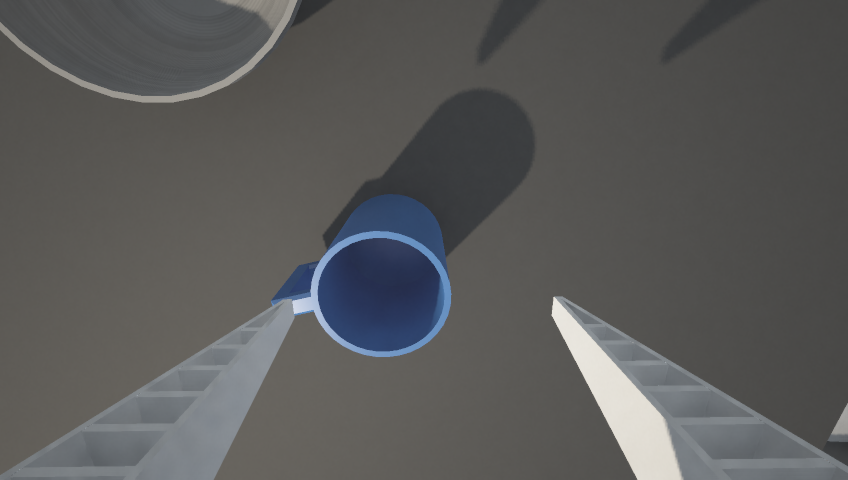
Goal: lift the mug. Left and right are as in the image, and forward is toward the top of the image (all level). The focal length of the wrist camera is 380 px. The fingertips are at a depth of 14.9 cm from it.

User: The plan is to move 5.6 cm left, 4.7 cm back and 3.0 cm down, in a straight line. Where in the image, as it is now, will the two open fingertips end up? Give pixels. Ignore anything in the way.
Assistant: [211, 360] and [412, 358]

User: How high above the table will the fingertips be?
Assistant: 9.8 cm

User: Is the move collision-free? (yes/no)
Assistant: yes

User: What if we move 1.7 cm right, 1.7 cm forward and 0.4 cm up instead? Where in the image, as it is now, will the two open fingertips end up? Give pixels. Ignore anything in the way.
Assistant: [332, 271] and [608, 268]

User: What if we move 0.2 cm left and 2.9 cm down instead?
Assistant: [307, 277] and [527, 275]
